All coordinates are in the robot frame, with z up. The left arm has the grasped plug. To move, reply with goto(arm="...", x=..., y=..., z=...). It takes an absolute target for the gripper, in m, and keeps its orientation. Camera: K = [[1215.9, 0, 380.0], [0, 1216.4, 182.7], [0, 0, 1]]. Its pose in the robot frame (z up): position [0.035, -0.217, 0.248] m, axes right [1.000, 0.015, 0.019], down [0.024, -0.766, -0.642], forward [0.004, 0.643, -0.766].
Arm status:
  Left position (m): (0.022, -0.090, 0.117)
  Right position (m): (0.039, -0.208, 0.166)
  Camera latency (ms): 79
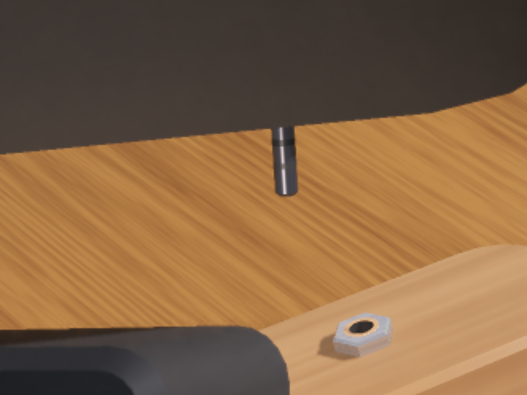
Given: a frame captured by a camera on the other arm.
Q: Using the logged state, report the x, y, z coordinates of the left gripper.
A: (0.022, -0.090, 0.117)

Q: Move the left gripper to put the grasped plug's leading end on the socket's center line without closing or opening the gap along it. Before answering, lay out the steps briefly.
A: Now at (0.022, -0.090, 0.117)
Move by (0.006, -0.001, 0.002)
x: 0.022 + 0.006 = 0.028
y: -0.090 - 0.001 = -0.091
z: 0.117 + 0.002 = 0.119
=> goto(arm="left", x=0.028, y=-0.091, z=0.119)
